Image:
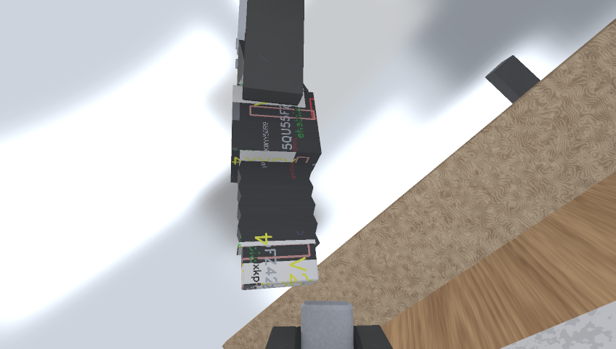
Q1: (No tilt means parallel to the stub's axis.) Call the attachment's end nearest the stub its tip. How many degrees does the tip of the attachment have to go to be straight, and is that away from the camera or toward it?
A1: 26.3°, away from the camera
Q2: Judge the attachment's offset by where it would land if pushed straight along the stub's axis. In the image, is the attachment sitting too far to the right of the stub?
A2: No
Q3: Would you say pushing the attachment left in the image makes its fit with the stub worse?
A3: Yes
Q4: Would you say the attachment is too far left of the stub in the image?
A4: Yes
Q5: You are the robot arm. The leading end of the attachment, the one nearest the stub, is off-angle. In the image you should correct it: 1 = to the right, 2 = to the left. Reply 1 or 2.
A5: 2
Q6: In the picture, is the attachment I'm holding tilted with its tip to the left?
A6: No
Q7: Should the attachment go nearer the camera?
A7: No
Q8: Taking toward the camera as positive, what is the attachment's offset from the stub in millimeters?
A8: 4.5 mm
